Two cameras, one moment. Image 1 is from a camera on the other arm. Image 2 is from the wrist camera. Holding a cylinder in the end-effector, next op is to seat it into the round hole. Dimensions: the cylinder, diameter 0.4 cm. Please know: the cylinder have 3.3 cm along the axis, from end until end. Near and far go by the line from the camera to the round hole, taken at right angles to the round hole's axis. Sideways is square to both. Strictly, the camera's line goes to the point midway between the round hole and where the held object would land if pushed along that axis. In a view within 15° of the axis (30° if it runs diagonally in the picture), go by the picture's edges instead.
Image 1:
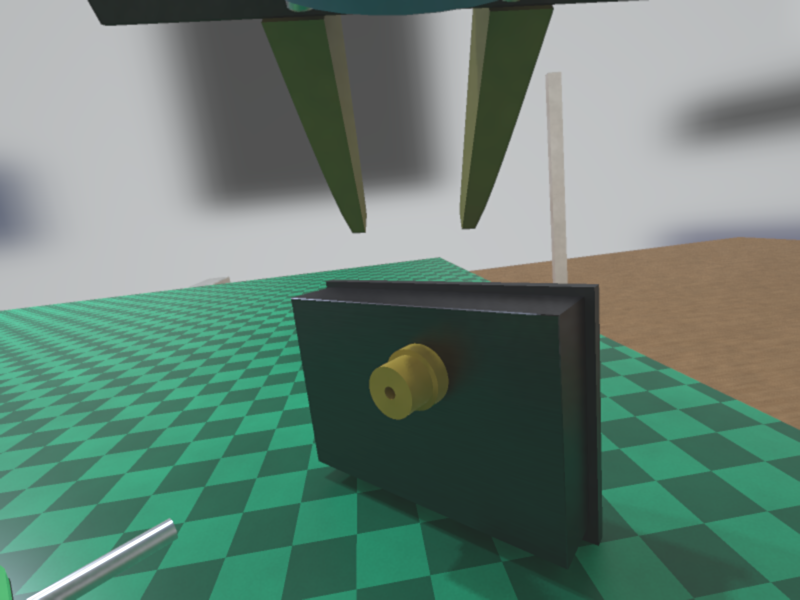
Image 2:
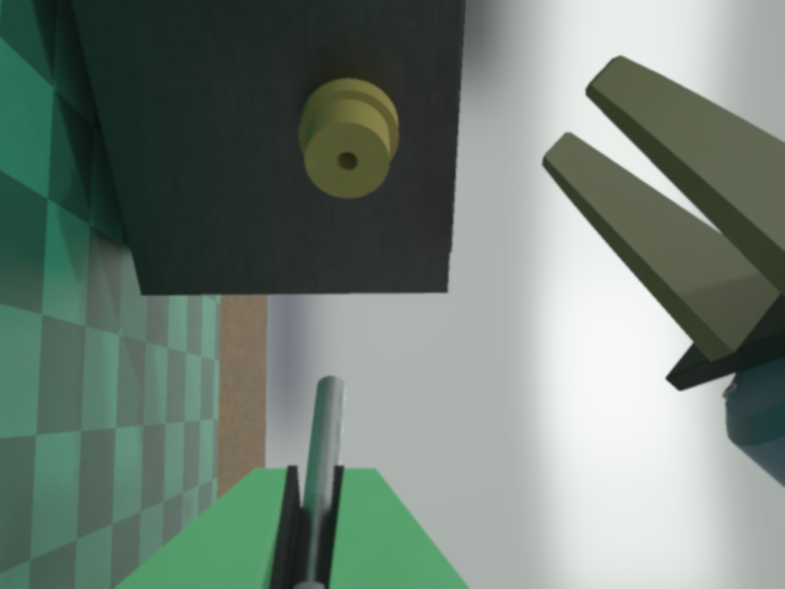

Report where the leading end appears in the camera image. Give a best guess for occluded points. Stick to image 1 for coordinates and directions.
[173, 528]

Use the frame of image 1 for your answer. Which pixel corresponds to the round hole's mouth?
[389, 393]

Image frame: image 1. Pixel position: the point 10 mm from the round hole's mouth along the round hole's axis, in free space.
[367, 406]

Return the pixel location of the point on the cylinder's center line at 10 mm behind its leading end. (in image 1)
[111, 564]

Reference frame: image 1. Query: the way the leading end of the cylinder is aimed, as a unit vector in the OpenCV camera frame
[0.67, -0.24, 0.70]

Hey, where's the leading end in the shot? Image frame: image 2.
[331, 387]

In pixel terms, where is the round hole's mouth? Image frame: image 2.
[347, 161]

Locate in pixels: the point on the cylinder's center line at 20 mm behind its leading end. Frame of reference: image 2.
[320, 496]

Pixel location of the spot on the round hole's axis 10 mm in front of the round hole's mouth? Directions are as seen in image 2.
[345, 186]

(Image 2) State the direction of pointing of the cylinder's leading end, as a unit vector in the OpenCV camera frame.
[0.00, -0.54, 0.84]

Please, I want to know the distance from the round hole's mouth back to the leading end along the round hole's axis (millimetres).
64

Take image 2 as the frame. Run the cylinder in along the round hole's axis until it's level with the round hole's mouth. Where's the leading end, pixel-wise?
[345, 164]

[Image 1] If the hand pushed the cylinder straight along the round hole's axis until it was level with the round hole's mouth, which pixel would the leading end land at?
[391, 394]

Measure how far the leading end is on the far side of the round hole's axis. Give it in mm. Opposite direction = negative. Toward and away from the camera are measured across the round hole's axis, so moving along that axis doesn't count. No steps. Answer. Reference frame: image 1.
0

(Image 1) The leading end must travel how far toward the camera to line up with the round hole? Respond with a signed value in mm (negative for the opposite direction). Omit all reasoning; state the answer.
0

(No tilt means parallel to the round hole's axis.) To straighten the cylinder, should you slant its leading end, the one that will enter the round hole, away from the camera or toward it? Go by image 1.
away

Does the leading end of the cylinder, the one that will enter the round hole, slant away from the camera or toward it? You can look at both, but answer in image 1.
toward
